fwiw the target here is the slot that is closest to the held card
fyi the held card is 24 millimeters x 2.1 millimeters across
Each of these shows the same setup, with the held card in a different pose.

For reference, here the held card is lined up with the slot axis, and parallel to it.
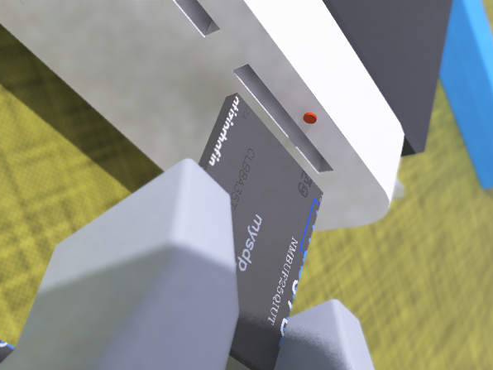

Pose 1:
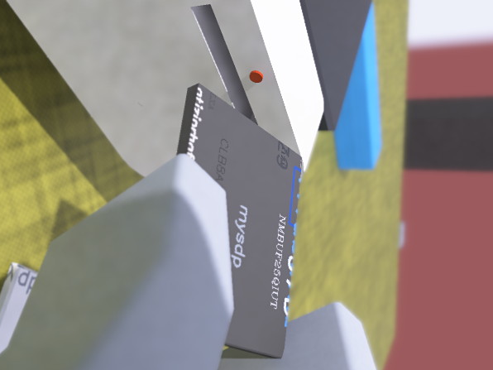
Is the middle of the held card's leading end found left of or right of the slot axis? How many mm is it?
Right, 5.4 mm

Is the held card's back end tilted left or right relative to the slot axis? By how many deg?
Right, 12°

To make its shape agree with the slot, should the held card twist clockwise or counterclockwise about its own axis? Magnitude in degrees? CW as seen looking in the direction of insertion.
Clockwise, 19°

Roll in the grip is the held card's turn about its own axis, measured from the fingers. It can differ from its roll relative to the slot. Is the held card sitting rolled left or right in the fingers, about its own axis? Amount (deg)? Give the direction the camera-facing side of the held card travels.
0°
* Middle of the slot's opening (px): (229, 77)
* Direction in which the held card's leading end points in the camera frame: [0.15, -0.95, 0.28]

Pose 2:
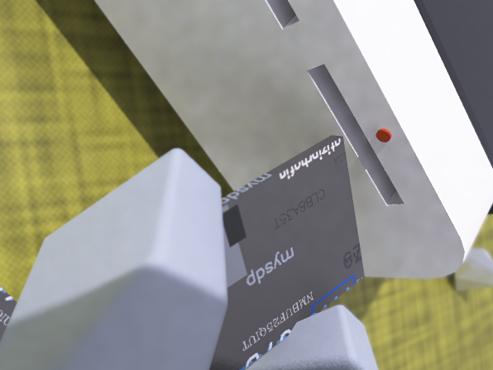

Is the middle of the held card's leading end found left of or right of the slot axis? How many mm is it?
Right, 4.7 mm

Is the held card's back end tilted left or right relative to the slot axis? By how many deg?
Left, 18°

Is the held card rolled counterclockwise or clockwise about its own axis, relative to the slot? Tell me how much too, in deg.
Clockwise, 13°

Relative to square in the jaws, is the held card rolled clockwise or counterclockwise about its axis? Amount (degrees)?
Clockwise, 2°
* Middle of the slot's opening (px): (357, 140)
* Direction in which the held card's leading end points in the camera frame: [0.79, -0.47, 0.39]
